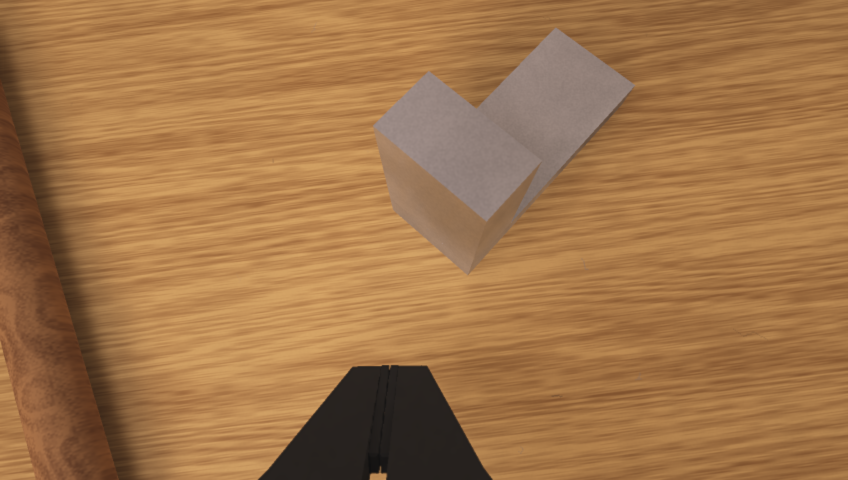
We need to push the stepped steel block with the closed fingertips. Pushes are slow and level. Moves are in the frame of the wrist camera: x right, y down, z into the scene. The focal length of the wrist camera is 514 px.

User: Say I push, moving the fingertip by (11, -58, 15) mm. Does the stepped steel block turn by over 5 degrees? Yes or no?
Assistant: Yes
